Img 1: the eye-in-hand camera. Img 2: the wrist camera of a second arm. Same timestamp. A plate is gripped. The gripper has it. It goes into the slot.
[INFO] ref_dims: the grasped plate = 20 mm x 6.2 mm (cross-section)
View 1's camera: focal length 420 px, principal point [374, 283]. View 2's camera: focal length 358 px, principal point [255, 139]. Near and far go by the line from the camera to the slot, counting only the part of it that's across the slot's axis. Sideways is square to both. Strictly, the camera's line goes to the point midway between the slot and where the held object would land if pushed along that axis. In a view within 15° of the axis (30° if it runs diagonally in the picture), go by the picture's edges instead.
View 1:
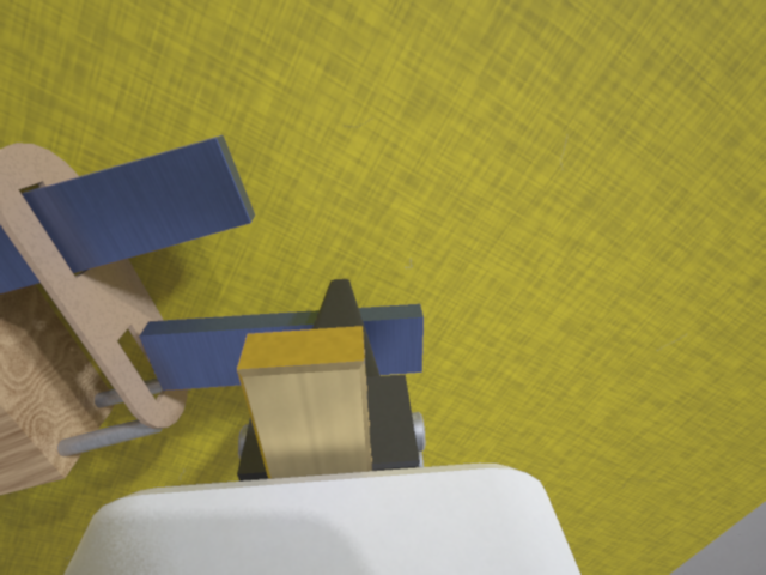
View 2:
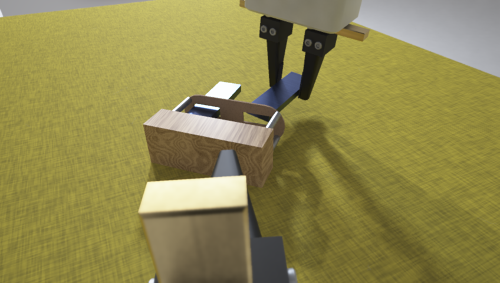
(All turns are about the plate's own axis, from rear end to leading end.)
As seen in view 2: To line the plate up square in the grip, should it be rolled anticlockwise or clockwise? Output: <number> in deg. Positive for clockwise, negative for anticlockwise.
0
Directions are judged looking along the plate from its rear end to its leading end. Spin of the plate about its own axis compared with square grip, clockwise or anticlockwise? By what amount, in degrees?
0 deg
